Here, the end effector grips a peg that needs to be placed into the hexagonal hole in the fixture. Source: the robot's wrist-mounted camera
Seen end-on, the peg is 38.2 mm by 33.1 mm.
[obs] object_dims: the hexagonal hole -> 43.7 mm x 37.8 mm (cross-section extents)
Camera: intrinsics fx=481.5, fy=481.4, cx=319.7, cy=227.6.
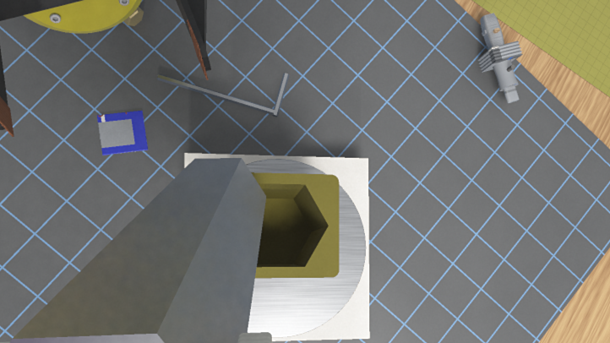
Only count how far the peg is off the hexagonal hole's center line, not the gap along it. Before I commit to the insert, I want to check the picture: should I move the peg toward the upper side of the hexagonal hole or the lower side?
Move it toward the lower side in the picture.
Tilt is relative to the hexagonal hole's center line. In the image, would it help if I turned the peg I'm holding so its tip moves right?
No
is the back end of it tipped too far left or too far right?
left
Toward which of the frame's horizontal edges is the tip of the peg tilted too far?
Toward the top edge
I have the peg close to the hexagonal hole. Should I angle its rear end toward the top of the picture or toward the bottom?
Top
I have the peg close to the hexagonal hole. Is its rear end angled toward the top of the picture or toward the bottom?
Bottom
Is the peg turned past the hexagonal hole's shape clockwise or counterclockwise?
counterclockwise
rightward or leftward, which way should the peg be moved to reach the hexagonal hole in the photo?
rightward
